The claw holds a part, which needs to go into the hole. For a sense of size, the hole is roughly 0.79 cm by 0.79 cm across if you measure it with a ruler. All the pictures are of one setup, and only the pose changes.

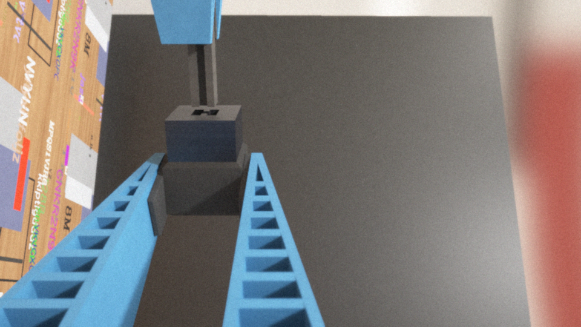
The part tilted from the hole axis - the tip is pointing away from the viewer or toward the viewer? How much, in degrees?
0°
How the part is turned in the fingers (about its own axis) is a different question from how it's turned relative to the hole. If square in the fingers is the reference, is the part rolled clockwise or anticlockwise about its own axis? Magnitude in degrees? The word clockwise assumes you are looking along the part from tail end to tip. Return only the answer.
0°
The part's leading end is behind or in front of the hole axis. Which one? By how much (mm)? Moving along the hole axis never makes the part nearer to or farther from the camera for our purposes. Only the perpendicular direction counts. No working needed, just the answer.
0.0 mm
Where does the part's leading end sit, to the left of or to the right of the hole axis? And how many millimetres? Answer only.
0.0 mm
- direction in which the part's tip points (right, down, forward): [0.00, 0.94, 0.33]

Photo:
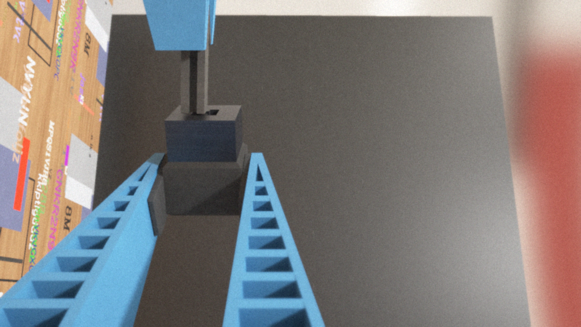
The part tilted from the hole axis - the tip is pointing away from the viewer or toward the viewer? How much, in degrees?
toward, 4°
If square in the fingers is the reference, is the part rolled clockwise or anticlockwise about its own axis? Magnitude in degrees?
0°
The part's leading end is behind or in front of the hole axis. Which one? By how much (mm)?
in front, 1.6 mm
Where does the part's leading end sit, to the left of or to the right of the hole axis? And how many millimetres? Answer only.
left, 3.4 mm
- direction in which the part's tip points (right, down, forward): [-0.06, 0.97, 0.25]

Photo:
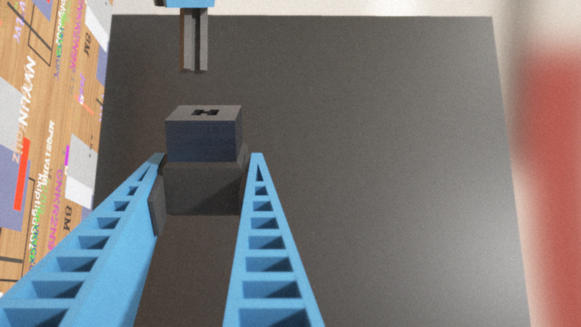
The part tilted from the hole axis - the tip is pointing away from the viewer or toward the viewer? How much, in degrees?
toward, 19°
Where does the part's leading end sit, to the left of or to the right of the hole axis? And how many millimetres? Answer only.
left, 3.0 mm
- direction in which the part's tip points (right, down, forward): [-0.01, 1.00, -0.01]

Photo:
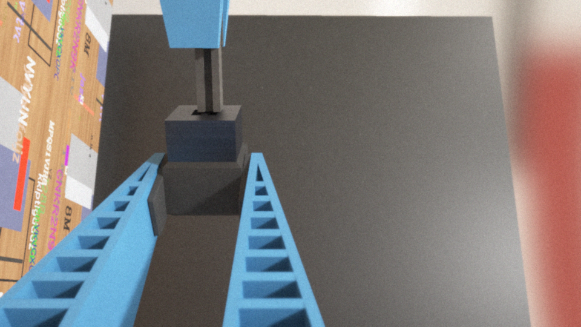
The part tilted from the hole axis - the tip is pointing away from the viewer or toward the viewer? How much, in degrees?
toward, 4°
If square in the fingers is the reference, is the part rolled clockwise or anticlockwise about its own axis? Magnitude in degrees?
0°
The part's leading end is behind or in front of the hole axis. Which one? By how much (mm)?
behind, 0.7 mm
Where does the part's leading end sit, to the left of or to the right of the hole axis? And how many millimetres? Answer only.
right, 1.7 mm
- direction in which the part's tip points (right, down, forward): [0.00, 0.97, 0.26]

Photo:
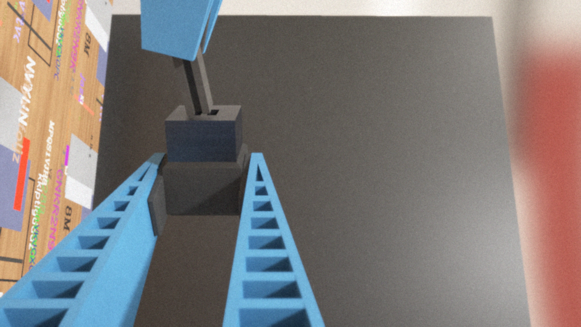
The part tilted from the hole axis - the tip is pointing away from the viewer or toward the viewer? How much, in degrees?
away, 11°
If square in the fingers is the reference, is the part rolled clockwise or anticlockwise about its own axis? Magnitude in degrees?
clockwise, 1°
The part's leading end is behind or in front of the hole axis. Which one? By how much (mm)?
in front, 2.1 mm
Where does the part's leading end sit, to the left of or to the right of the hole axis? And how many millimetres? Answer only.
left, 1.5 mm
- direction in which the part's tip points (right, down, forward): [0.12, 0.85, 0.51]

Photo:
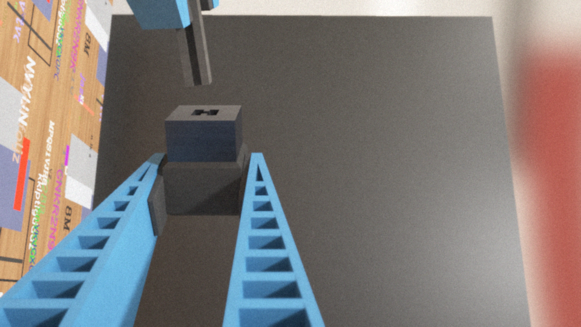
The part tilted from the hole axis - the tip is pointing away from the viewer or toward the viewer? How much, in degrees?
toward, 2°
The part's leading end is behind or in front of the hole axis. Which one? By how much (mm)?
in front, 3.7 mm
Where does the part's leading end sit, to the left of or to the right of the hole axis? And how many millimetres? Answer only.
left, 1.4 mm
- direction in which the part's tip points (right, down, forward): [0.10, 0.95, 0.31]

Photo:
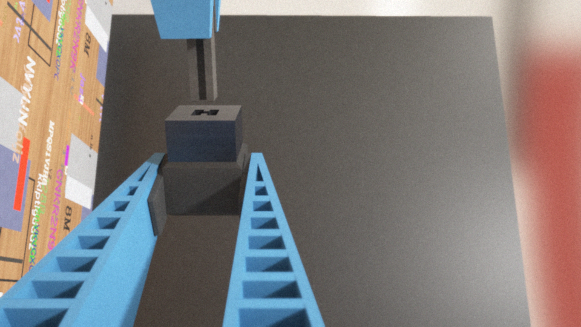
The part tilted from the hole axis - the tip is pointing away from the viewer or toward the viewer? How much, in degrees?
0°
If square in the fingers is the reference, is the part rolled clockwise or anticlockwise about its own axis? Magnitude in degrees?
0°
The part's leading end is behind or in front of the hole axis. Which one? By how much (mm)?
in front, 0.1 mm
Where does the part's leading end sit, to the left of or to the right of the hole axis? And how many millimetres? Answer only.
left, 0.1 mm
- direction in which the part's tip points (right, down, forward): [0.00, 0.94, 0.33]

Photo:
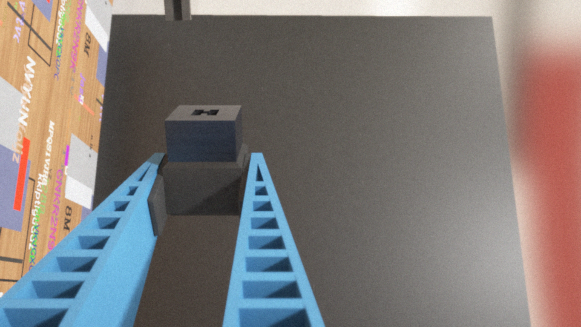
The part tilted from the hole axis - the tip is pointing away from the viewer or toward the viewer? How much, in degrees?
0°
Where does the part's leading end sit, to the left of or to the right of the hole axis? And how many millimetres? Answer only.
left, 6.2 mm
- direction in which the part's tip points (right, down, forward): [0.00, 0.95, 0.32]
